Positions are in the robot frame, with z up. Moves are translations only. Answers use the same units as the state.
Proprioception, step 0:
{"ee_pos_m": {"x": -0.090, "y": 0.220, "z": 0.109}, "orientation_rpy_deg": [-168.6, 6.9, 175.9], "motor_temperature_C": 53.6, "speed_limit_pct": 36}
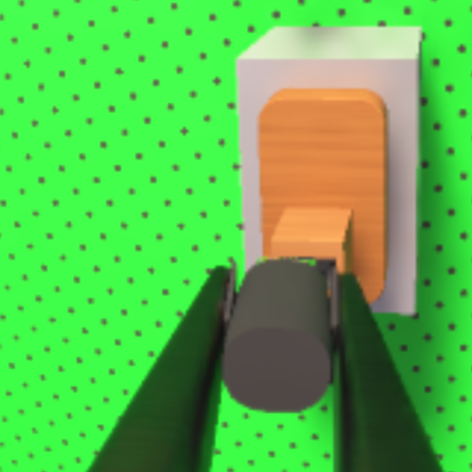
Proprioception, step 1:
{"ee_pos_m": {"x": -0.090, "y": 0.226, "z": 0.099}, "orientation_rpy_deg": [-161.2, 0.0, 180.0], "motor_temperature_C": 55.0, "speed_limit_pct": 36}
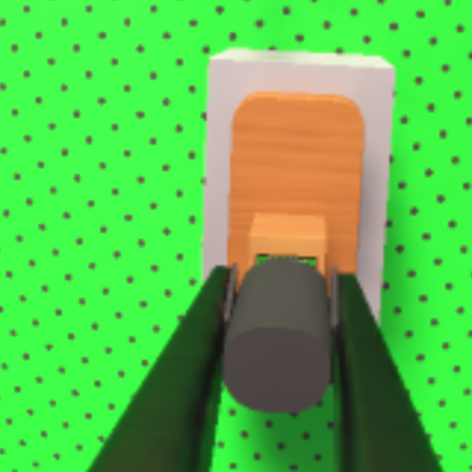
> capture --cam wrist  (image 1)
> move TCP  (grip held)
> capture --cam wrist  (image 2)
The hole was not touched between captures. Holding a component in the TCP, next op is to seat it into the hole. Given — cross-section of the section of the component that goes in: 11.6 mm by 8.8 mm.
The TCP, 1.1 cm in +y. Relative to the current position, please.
{"x": 0.000, "y": 0.011, "z": 0.000}

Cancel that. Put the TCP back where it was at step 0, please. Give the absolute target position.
{"x": -0.090, "y": 0.220, "z": 0.109}
